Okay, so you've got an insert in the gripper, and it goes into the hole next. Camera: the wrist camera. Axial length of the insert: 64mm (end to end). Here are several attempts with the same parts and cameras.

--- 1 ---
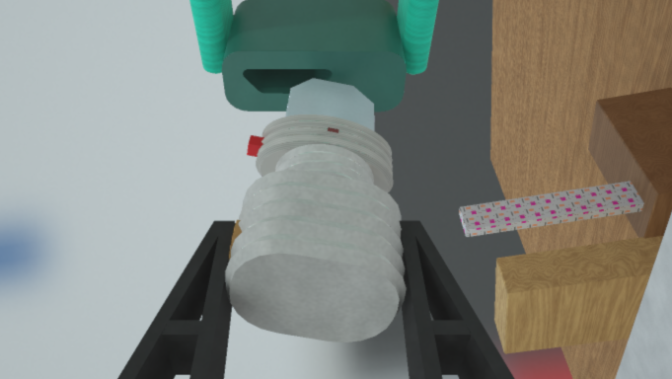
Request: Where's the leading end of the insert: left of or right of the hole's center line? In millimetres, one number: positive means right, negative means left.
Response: 10.9
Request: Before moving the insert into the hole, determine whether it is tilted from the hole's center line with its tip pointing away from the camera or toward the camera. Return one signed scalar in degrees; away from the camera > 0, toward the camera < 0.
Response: 3
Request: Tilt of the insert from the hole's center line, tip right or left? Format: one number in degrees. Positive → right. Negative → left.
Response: 3
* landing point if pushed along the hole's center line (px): (332, 80)
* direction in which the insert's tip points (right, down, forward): [0.06, -0.63, 0.77]
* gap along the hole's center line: 2.4 mm

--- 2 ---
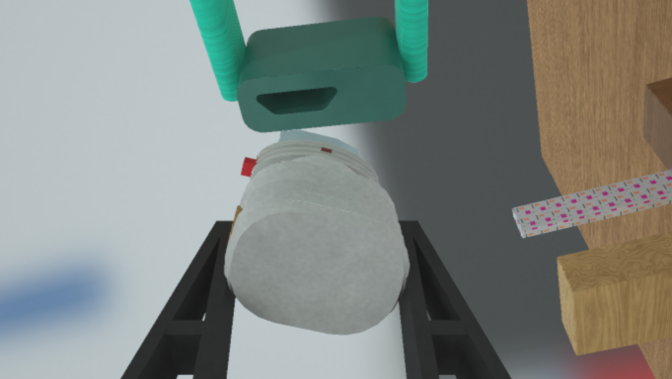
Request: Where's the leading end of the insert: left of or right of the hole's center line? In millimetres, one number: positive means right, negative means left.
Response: 5.5
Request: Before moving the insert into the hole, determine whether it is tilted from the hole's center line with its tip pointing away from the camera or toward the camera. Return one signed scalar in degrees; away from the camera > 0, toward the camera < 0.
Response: 19
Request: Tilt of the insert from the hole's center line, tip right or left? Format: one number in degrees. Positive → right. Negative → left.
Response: 0
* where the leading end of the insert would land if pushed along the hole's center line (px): (317, 111)
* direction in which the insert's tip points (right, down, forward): [0.00, -0.37, 0.93]
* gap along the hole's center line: 11.8 mm

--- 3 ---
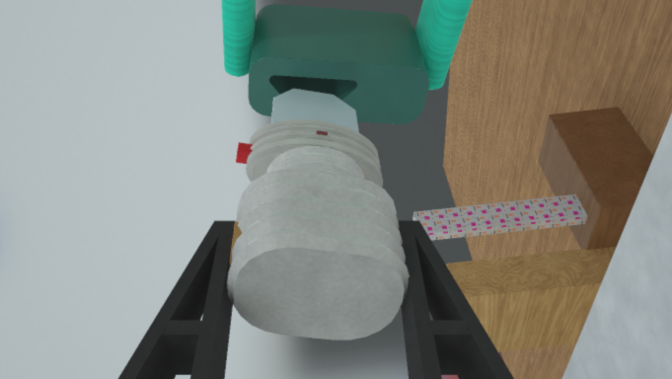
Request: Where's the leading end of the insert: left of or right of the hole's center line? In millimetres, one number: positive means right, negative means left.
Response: 0.0
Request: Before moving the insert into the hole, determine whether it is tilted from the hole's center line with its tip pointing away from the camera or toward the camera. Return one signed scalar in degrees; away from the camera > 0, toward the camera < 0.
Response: 7
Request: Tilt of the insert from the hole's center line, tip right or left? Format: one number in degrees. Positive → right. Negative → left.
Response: 0
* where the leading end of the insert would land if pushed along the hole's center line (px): (312, 90)
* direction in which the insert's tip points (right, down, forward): [-0.02, -0.58, 0.81]
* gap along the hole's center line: 2.5 mm

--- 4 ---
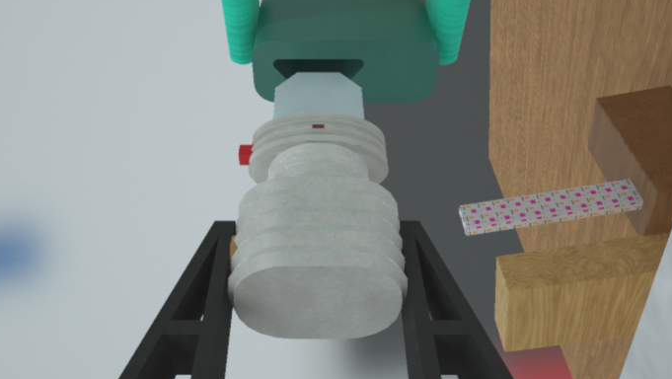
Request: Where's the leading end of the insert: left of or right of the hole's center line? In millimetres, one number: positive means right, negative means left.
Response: 0.0
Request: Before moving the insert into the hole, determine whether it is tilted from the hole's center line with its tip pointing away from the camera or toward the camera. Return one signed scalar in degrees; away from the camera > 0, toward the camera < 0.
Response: 0
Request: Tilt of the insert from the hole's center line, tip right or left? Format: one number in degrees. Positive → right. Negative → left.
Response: 0
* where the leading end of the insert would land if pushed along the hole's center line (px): (318, 71)
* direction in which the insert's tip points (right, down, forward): [0.00, -0.67, 0.74]
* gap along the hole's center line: 2.2 mm

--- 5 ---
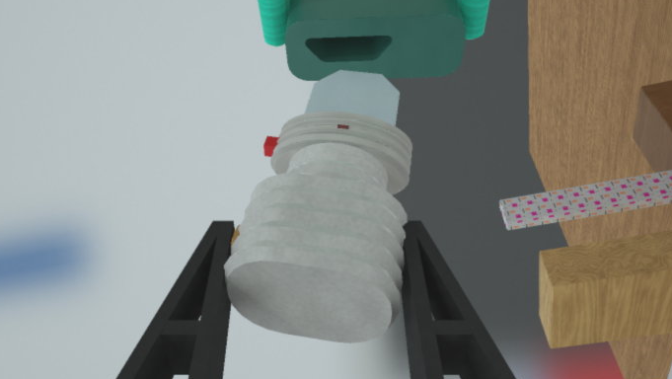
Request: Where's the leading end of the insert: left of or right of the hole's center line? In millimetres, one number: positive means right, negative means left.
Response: 2.7
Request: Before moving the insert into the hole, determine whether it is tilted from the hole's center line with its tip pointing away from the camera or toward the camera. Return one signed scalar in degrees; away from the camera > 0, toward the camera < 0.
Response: 0
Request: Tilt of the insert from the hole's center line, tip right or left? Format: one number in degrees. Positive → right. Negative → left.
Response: 9
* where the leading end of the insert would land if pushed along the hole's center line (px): (359, 50)
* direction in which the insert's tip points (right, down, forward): [0.18, -0.67, 0.72]
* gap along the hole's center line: 11.8 mm

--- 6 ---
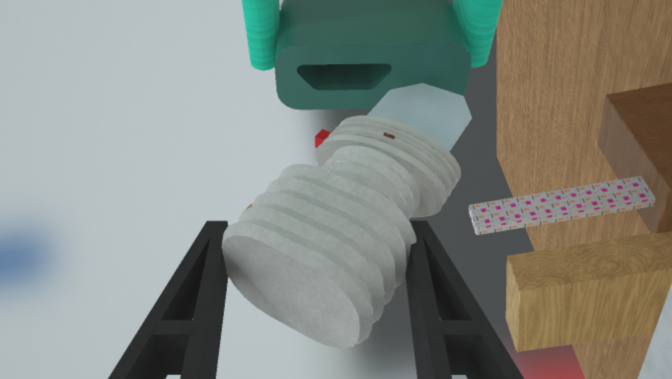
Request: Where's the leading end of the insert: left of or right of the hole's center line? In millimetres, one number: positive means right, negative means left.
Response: 21.4
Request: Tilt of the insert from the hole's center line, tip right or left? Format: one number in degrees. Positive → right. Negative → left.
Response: 31
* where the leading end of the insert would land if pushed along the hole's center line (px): (439, 86)
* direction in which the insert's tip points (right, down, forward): [0.52, -0.57, 0.63]
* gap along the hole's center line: 3.2 mm

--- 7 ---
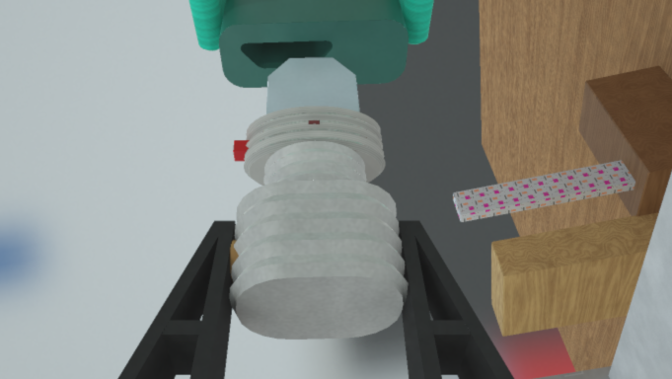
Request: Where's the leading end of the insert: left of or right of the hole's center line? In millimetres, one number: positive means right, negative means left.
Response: 5.7
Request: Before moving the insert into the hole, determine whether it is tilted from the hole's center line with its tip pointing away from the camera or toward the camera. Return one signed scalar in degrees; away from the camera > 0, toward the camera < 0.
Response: -4
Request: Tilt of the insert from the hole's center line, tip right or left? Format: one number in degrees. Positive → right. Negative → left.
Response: 0
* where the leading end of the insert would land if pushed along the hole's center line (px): (310, 53)
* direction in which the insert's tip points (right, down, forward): [-0.03, -0.74, 0.68]
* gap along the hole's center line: 4.0 mm

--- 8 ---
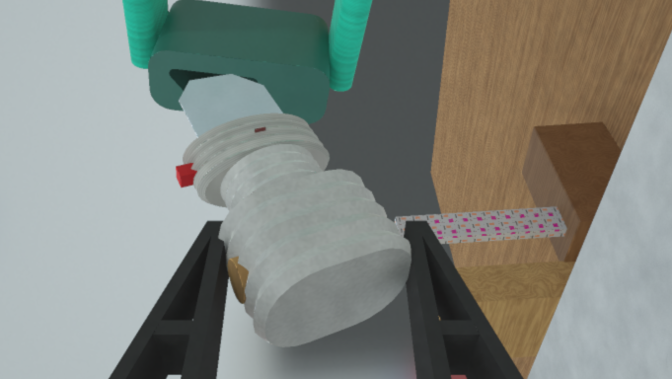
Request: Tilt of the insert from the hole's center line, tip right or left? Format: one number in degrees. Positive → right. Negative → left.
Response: -26
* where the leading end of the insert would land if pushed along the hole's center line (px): (216, 61)
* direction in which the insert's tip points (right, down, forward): [-0.45, -0.63, 0.63]
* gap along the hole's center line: 8.6 mm
